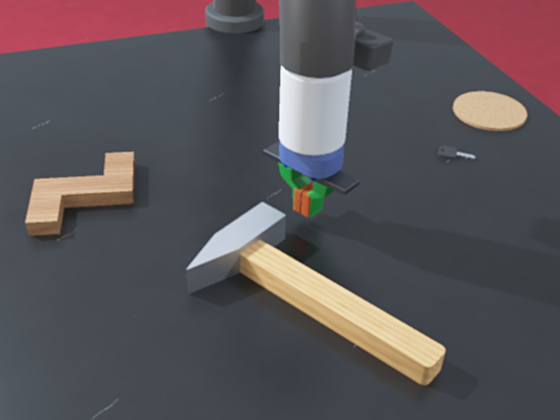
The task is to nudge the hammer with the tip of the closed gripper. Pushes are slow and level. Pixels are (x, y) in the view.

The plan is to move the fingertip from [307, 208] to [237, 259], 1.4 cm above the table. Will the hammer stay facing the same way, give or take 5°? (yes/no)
yes

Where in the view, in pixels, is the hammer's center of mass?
[250, 249]
